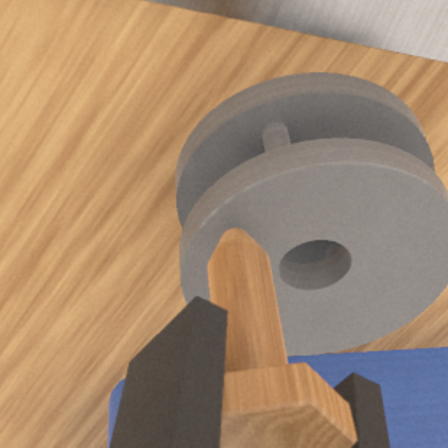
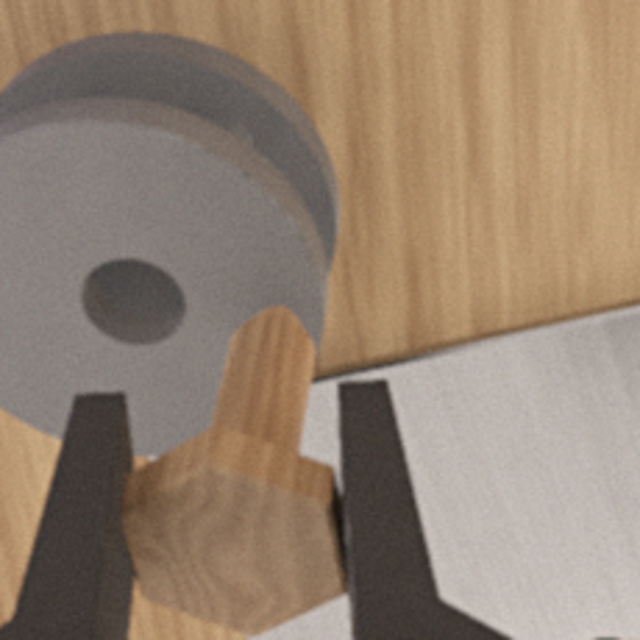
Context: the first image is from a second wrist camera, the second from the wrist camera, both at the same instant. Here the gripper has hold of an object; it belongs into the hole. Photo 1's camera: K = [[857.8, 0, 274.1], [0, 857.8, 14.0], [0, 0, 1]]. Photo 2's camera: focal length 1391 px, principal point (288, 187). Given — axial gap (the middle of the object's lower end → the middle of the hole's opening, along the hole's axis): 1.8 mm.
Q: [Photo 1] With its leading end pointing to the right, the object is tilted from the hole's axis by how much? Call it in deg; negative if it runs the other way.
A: -1.0

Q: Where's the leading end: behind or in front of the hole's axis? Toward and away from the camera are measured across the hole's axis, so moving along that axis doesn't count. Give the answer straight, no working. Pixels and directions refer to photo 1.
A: In front

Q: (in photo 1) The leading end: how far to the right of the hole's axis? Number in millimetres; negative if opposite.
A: -13.6

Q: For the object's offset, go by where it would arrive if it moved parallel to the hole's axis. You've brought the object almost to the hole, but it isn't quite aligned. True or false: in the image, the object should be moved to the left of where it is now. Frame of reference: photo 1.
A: False
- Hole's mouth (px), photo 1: (315, 265)
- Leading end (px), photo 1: (234, 236)
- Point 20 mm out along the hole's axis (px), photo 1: (335, 359)
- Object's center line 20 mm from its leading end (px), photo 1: (248, 332)
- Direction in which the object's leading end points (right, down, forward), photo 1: [-0.15, -0.54, 0.83]
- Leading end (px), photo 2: (278, 319)
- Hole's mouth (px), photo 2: (133, 302)
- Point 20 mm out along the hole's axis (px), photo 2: (98, 402)
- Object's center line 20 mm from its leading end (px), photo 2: (257, 425)
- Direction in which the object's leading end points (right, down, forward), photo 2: [0.12, -0.54, 0.84]
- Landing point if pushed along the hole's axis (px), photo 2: (280, 311)
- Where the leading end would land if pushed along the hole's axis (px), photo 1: (233, 229)

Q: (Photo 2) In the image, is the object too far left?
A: No

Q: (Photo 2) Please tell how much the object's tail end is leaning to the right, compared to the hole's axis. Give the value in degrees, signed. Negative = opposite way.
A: 0.0
